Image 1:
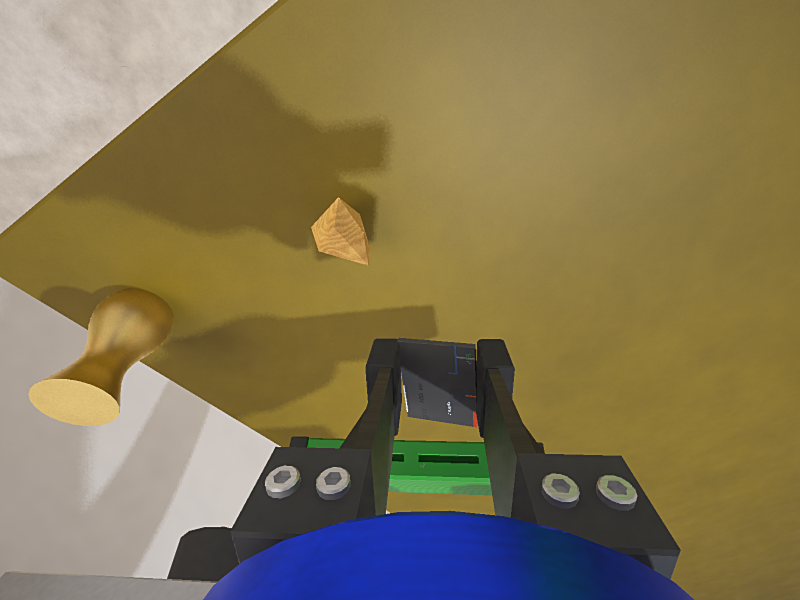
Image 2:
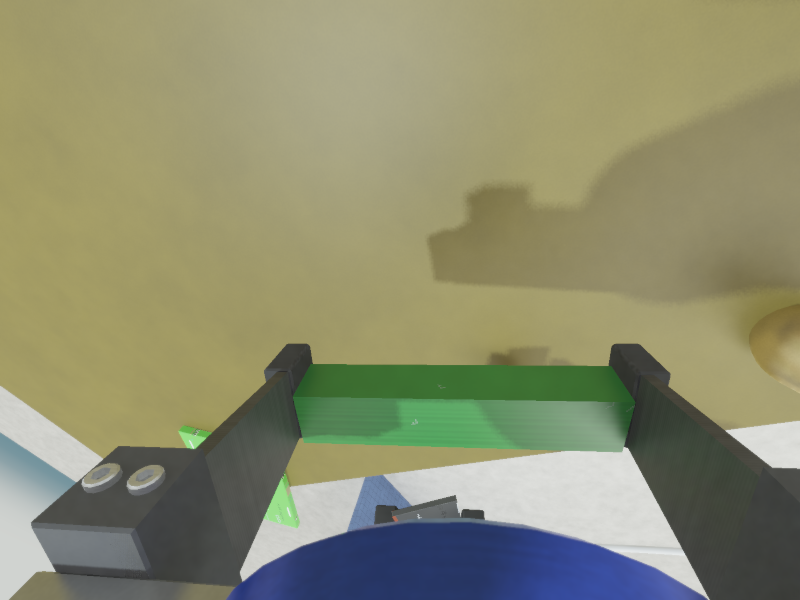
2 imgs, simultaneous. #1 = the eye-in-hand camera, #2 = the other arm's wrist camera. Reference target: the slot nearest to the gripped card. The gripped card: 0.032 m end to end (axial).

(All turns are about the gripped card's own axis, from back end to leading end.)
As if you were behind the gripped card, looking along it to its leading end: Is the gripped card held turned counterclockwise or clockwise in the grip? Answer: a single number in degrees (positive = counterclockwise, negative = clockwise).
-14

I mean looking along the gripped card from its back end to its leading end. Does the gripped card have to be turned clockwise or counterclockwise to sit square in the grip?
counterclockwise

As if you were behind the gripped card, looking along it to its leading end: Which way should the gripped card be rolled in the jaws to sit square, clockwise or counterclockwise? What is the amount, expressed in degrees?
14° counterclockwise

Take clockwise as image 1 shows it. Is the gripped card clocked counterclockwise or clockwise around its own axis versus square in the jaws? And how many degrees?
14° clockwise
